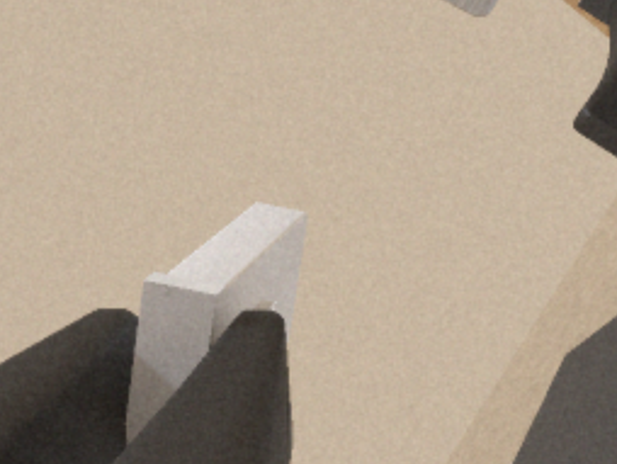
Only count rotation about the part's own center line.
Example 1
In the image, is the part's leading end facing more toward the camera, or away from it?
Away
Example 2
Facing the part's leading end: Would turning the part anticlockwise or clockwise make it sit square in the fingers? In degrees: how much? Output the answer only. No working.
Clockwise, 11°
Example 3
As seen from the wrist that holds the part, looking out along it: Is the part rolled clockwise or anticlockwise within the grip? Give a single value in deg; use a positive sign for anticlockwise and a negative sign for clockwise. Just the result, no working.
-11
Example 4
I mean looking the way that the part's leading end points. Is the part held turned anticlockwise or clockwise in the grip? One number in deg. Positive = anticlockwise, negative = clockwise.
-11
